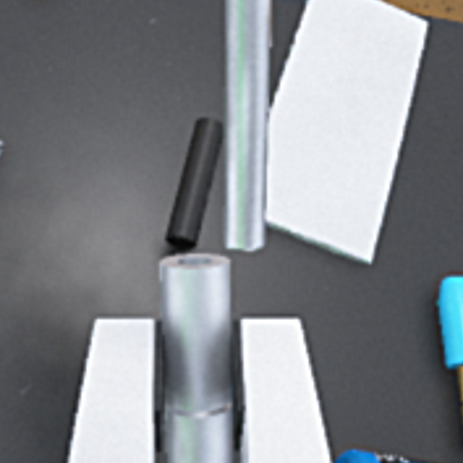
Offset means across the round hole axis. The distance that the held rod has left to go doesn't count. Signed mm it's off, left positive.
-6.1 mm

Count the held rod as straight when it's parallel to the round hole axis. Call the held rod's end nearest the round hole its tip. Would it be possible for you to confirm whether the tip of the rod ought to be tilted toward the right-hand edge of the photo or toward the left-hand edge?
It ought to be tilted toward the right-hand edge.

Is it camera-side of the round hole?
Yes.

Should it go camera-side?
No.
